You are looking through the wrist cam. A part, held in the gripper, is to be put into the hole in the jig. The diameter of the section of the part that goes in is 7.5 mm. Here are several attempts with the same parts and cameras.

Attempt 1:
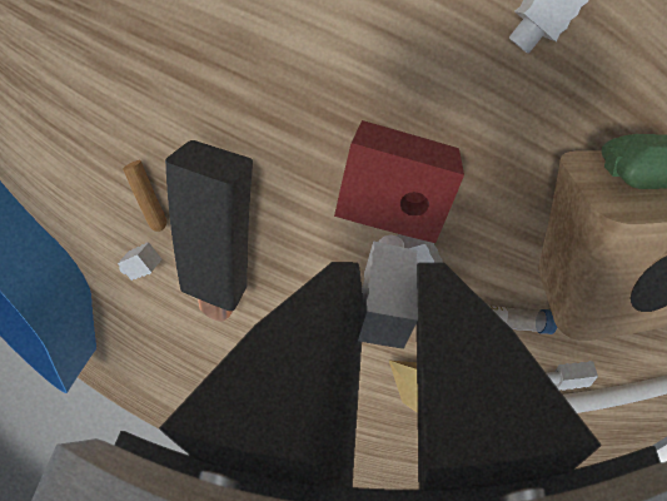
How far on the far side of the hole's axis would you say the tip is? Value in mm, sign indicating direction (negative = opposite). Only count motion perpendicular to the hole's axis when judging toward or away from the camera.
+6.8

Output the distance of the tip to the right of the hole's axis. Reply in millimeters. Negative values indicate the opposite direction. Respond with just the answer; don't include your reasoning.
-5.6

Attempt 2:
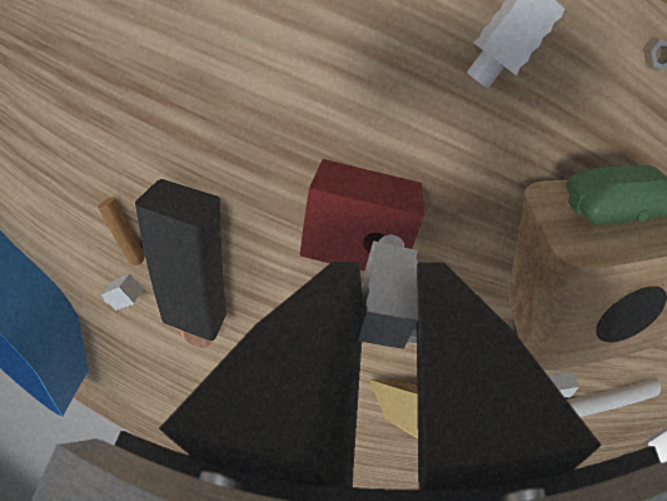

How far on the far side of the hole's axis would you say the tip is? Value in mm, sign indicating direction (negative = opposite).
-4.5

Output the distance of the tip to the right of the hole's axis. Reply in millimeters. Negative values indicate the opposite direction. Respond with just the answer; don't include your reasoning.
+4.3
